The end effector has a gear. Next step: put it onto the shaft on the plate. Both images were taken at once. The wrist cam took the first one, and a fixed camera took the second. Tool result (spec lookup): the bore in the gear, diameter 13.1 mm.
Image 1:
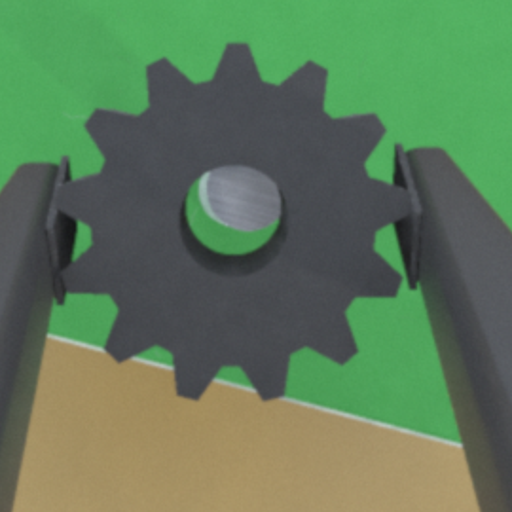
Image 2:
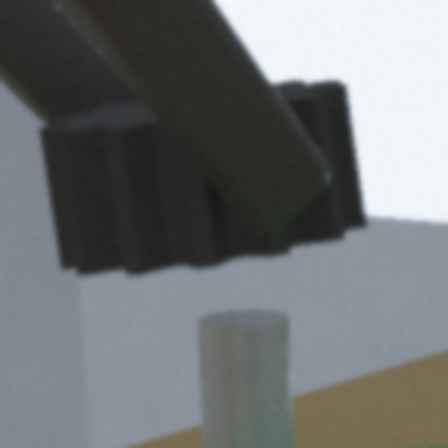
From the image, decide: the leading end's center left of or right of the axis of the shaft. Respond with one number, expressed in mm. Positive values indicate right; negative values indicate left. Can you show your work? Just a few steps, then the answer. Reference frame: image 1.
Leading end at (233, 206), shaft at (248, 188)
Gap along the axis ≈ 10.1 mm
Pushed straight on, it lands at (229, 206)
Its miss has a component of 19.4 px left
Scale that way ≈ 6.71 px/mm
Offset = 19.4 / 6.71 = 2.9 mm
Final answer: -2.9

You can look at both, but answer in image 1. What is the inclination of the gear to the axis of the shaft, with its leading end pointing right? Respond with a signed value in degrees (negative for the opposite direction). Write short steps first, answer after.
Leading end at (233, 206)
10 mm back along its center line: (233, 213)
If it were straight, that would be at (238, 207)
The difference has a component of 4.9 px left
At about 7.76 px/mm, that's 4.9 / 7.76 = 0.6 mm
Its rear end leans asin(0.6 / 10) = 3° that way, so its leading end points right
Final answer: +3

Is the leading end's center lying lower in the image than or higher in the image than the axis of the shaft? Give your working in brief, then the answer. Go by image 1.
Leading end at (233, 206), shaft at (248, 188)
Gap along the axis ≈ 10.1 mm
Pushed straight on, it lands at (229, 206)
Its miss has a component of 17.9 px down in the image
Scale that way ≈ 6.81 px/mm
Offset = 17.9 / 6.81 = 2.6 mm
Final answer: Lower

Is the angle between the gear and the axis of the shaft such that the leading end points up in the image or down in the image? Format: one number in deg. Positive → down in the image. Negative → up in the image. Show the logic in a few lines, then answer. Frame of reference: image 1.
Leading end at (233, 206)
10 mm back along its center line: (233, 213)
If it were straight, that would be at (238, 207)
The difference has a component of 6.2 px down in the image
At about 7.89 px/mm, that's 6.2 / 7.89 = 0.8 mm
Its rear end leans asin(0.8 / 10) = 5° that way, so its leading end points up in the image
Final answer: -5
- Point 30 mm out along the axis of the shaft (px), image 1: (269, 185)
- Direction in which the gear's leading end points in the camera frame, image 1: [-0.03, 0.08, 1.00]
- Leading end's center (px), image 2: (213, 245)
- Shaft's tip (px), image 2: (242, 318)
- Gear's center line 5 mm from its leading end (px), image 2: (208, 209)
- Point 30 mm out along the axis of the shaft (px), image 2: (231, 102)
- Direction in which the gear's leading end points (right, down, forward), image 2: [0.15, 0.98, 0.12]
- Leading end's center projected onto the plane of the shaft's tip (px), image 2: (217, 317)

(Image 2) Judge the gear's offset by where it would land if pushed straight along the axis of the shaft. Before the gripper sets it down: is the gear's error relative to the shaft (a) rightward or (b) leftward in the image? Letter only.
b

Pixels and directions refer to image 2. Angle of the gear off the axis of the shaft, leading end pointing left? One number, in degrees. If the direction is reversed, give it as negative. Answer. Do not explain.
-5

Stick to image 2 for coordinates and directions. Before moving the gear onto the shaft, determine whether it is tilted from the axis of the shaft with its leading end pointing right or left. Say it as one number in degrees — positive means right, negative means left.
+5
